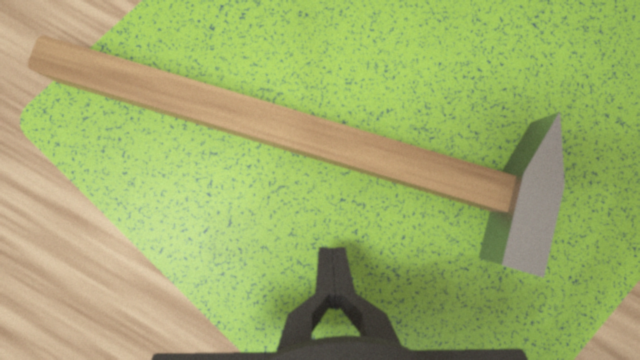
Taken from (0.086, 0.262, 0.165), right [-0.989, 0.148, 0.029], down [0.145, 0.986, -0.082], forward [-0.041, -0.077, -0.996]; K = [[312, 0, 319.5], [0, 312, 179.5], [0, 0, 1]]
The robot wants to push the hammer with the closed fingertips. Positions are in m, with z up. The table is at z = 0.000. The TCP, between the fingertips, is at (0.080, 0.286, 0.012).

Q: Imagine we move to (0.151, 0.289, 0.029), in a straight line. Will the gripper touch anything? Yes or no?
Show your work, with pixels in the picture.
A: Path of the gripper's tip: (331, 254) to (167, 292)
Height above the table: 0.012 m to 0.029 m
Nothing is in the way.
Answer: No
